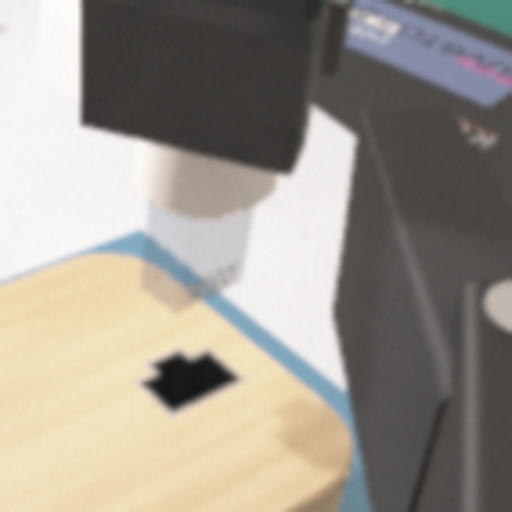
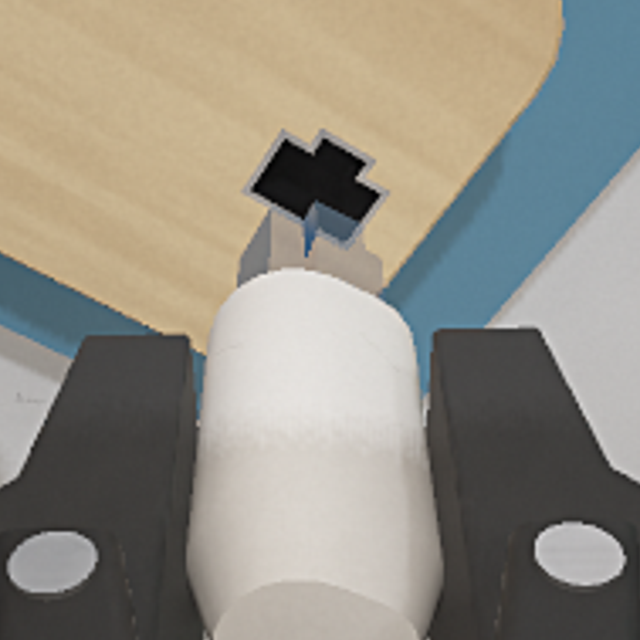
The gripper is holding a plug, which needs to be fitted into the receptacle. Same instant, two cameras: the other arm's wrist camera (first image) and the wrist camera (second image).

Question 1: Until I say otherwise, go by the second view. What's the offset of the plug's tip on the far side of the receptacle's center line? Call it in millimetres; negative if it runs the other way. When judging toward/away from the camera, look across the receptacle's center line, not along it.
-1.5
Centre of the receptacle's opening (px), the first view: (191, 381)
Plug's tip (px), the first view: (191, 285)
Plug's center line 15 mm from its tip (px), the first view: (205, 183)
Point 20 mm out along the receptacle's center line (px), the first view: (208, 259)
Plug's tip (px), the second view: (310, 257)
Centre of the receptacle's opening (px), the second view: (315, 192)
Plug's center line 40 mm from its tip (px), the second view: (315, 560)
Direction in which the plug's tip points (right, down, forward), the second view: [0.00, -0.62, 0.79]
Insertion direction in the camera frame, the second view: [0.00, -0.62, 0.79]
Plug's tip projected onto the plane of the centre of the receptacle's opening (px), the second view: (308, 179)
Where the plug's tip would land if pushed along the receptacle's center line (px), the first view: (178, 381)
